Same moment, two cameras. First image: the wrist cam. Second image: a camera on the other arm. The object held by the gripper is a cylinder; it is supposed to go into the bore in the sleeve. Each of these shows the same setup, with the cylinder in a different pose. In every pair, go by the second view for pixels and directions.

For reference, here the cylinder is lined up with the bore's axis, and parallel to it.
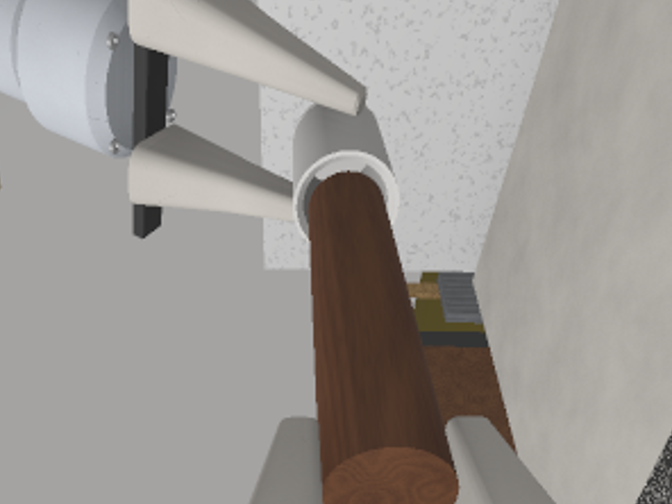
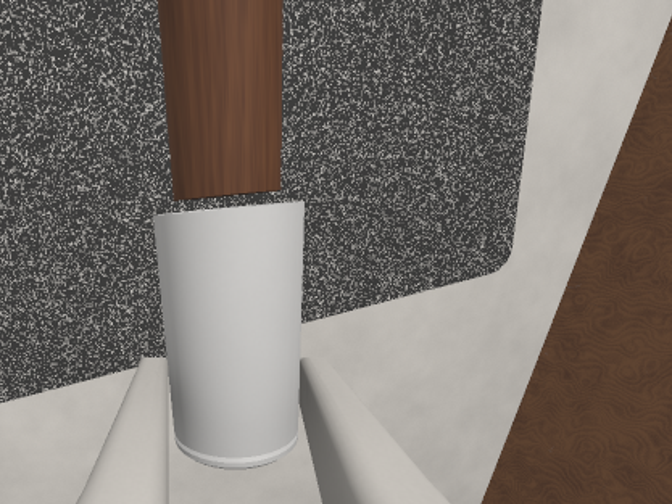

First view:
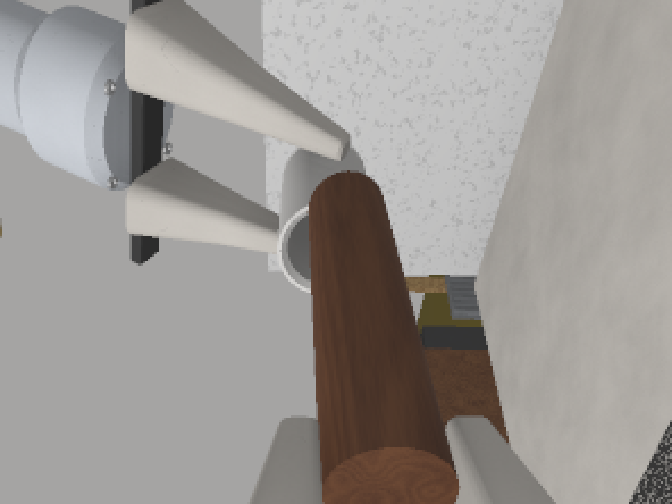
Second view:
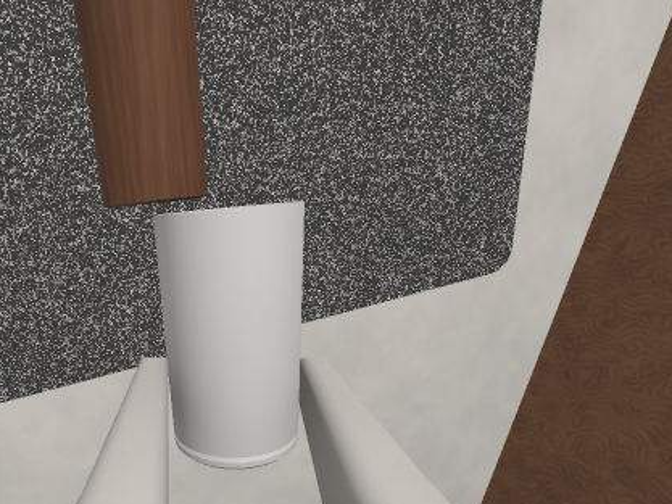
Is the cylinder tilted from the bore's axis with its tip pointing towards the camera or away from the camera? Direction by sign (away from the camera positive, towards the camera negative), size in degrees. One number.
-1
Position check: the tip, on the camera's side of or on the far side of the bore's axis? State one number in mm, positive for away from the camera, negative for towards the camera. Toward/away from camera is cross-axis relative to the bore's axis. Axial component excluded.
1.2
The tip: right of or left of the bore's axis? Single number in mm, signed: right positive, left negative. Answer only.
-15.2
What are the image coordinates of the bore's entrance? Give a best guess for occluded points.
[226, 208]

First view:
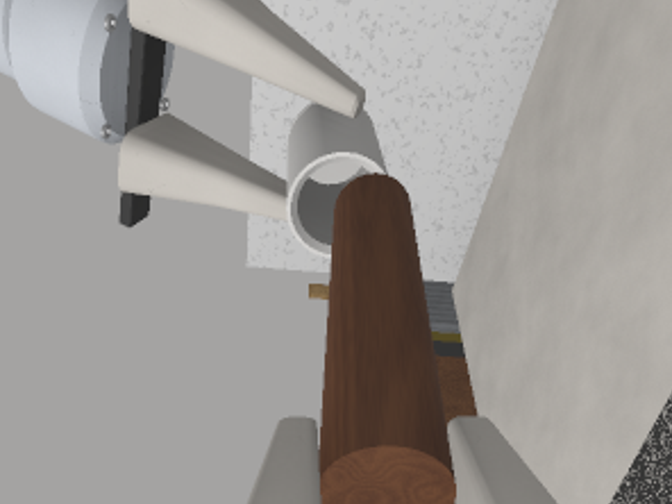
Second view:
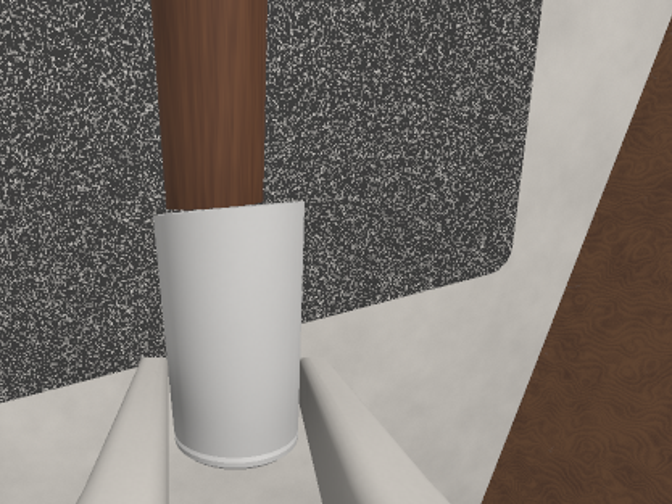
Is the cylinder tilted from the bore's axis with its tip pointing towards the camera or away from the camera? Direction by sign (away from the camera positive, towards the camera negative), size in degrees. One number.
4
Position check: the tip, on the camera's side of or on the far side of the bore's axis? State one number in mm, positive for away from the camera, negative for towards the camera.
9.2
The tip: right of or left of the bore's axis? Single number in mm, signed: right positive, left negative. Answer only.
-2.8
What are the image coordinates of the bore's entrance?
[226, 208]

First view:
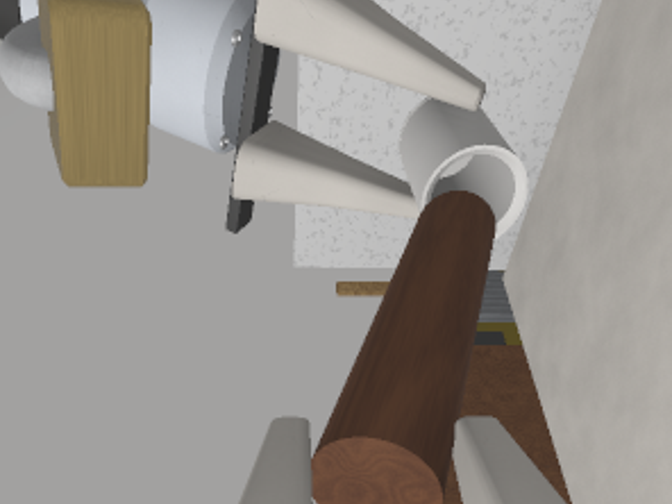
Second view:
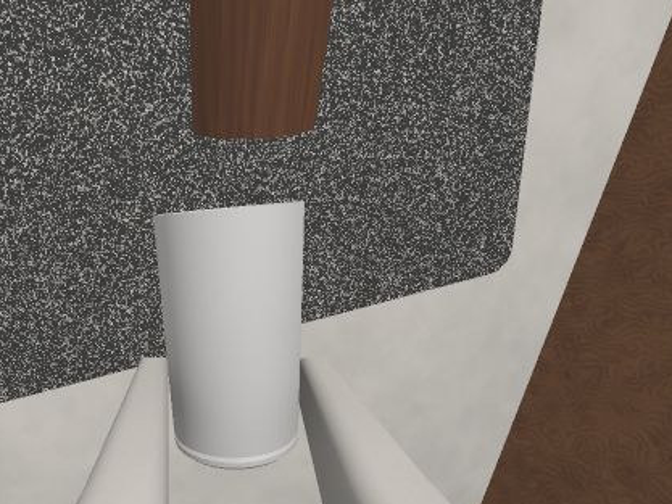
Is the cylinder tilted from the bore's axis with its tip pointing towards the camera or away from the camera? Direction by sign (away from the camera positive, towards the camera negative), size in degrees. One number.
18
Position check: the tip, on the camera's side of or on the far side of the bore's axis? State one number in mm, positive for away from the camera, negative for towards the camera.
-6.2
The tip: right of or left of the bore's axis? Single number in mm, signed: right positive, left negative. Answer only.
5.5
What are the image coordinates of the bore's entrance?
[226, 208]

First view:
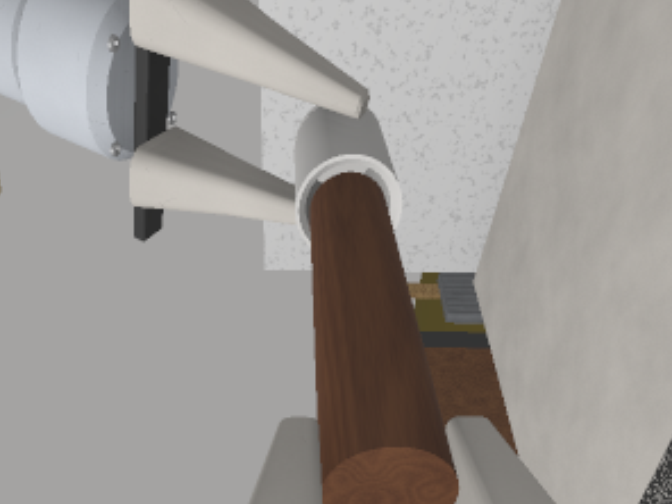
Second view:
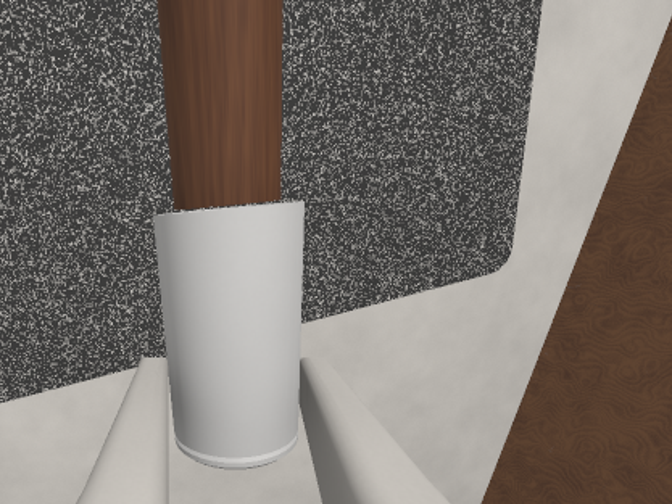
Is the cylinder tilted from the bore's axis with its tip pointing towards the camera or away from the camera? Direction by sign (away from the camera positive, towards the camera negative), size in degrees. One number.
0
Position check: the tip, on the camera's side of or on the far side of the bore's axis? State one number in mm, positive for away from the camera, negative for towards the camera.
-0.2
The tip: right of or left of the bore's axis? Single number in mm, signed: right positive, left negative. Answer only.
0.0
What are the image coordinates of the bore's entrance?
[226, 208]

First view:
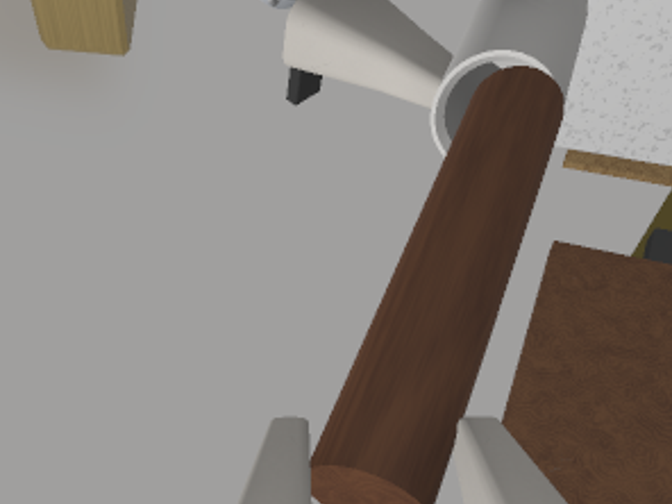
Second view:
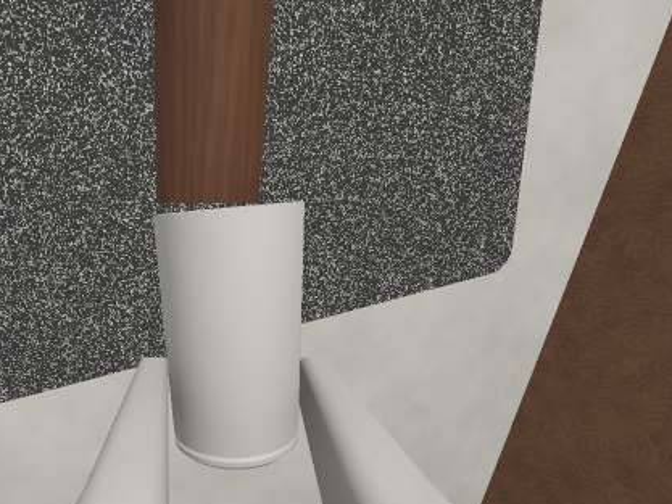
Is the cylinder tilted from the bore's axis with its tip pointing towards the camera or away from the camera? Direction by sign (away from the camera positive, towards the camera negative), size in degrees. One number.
1
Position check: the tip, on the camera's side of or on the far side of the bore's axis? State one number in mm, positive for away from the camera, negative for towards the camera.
3.8
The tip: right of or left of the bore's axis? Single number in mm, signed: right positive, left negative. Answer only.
-4.2
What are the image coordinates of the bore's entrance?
[226, 208]
